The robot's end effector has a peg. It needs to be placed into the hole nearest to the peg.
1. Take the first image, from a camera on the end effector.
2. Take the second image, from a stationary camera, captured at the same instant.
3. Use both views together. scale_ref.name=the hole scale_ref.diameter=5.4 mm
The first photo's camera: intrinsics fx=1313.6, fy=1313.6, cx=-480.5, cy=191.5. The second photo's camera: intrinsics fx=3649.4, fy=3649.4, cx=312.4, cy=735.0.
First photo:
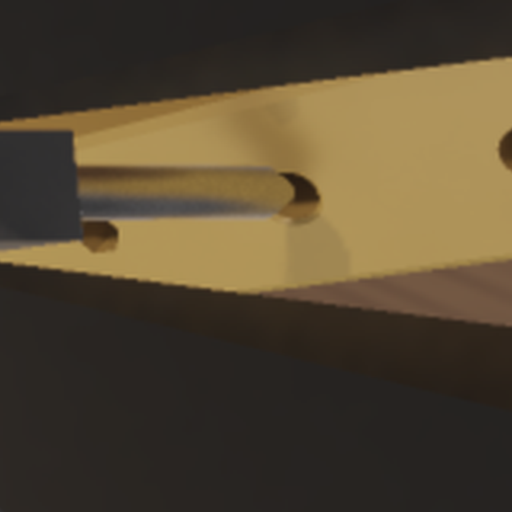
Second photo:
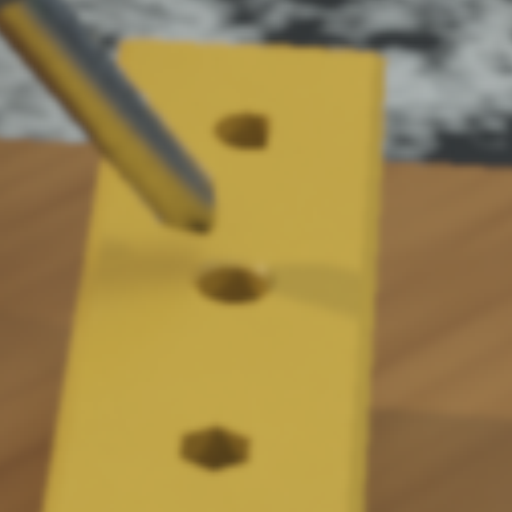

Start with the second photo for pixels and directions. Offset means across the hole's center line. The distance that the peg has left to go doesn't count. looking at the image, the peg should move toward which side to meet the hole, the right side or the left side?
the right side
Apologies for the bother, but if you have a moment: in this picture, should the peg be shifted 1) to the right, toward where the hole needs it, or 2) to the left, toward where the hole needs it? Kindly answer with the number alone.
1
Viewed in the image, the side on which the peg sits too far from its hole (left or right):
Left
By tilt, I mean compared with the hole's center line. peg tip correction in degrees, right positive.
-31
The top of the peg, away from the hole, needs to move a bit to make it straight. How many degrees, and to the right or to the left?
31° to the right
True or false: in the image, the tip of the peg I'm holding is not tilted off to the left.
True
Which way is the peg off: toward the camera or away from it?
Away from the camera, 2.0 mm.
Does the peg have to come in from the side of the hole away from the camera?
Yes
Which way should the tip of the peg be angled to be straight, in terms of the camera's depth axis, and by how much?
Toward the camera, 15°
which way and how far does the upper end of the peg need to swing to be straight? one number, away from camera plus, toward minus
+15°
